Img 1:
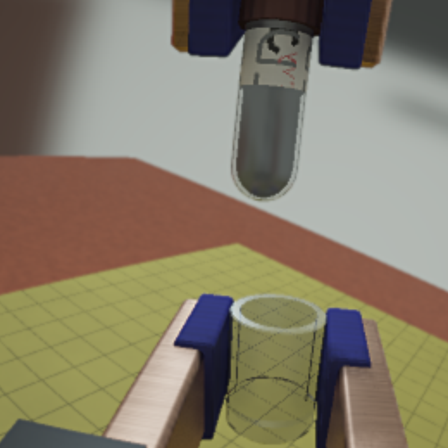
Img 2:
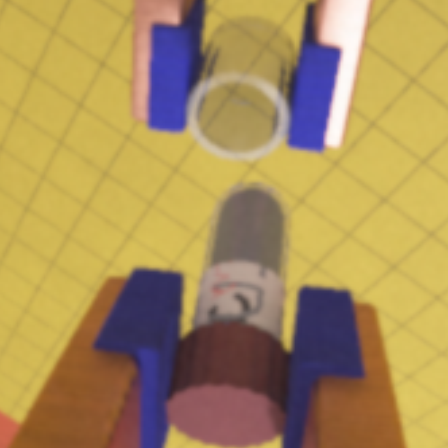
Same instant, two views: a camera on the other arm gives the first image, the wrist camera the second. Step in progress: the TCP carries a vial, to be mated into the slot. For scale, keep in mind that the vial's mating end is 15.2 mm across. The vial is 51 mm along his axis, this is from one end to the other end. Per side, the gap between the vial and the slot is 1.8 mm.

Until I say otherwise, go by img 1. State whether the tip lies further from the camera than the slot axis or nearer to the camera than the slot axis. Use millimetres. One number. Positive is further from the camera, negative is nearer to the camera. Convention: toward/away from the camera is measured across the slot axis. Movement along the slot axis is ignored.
1.1

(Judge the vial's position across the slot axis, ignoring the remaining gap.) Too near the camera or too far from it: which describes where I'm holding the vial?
Too far from it.

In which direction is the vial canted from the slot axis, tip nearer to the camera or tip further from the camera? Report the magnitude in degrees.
nearer, 4 degrees

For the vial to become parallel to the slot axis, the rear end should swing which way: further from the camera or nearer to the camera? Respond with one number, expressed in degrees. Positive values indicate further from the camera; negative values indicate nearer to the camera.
-4
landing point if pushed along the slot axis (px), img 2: (265, 125)
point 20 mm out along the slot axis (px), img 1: (286, 230)
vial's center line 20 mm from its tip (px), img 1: (270, 112)
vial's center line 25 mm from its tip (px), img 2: (242, 290)

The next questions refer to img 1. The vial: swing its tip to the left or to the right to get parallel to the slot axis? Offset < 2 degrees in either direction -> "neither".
neither
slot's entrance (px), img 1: (278, 311)
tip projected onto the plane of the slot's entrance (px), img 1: (252, 307)
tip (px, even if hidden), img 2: (254, 195)
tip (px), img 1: (261, 200)
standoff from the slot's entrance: 26.0 mm

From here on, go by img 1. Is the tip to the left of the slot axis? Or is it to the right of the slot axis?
left

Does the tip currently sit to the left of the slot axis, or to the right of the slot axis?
left
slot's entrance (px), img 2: (237, 118)

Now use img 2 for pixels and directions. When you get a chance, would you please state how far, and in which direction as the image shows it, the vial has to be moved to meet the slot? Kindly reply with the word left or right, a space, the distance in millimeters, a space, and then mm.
left 6.5 mm
